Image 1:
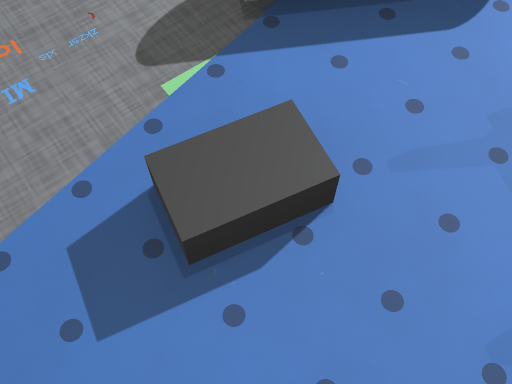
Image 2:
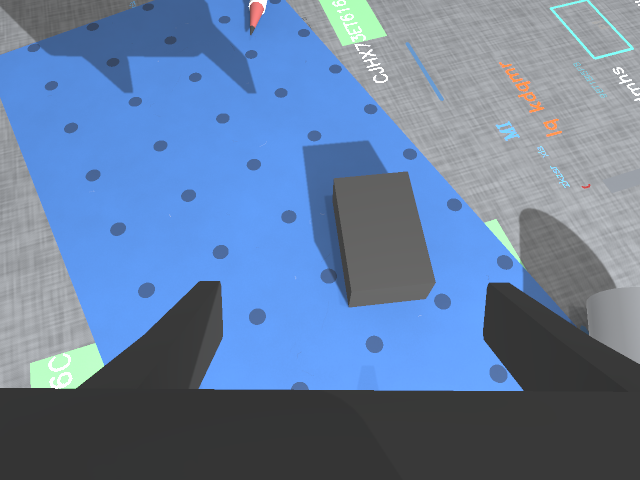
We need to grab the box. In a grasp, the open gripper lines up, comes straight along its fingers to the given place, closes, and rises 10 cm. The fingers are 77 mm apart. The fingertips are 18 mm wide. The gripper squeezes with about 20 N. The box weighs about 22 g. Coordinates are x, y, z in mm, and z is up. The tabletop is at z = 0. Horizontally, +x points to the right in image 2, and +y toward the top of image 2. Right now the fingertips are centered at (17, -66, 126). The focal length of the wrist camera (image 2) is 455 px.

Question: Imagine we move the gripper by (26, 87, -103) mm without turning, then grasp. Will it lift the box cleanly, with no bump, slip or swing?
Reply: Yes.

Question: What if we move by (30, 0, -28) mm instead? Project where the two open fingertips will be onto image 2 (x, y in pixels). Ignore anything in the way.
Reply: (323, 334) and (545, 336)

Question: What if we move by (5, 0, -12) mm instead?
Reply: (244, 320) and (488, 322)

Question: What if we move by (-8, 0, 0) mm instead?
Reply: (196, 308) and (458, 310)

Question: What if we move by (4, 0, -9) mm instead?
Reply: (239, 318) and (487, 319)
